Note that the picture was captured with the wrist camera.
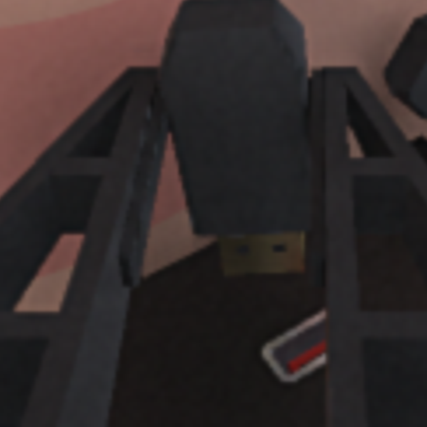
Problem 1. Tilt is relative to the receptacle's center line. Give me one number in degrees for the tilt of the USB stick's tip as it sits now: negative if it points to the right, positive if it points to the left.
-4°

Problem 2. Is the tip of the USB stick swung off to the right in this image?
Yes.

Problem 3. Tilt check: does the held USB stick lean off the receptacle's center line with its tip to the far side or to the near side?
far side

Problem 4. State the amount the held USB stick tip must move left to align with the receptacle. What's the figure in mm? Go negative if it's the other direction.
-6.9

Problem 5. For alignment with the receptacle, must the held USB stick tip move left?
no

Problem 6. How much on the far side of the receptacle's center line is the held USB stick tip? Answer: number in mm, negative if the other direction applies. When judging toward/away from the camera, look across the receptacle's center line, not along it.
9.1

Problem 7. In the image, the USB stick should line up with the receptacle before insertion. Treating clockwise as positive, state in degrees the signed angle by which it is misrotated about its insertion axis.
+35°

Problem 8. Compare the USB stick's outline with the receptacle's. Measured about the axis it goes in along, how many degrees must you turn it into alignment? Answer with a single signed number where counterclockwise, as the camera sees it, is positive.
+35 degrees

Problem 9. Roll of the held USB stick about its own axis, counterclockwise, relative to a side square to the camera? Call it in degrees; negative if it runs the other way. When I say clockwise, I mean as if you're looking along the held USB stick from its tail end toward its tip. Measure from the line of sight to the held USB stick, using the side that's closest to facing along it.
-9

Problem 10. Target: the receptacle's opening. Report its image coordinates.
[314, 342]

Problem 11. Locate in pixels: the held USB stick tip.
[265, 261]

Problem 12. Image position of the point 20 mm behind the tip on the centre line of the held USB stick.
[250, 168]

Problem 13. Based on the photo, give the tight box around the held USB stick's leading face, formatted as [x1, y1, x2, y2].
[224, 247, 305, 275]

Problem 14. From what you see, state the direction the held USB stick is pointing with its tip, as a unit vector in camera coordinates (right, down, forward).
[0.07, 0.81, 0.58]

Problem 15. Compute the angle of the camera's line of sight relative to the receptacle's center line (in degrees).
36°

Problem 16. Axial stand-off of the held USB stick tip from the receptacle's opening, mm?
7.0 mm

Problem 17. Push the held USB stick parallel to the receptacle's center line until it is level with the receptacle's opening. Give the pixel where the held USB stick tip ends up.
[266, 292]

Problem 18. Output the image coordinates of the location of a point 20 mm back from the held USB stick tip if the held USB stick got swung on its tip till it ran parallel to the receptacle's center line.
[261, 162]

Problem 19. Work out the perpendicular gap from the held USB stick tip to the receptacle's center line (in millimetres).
11.4 mm
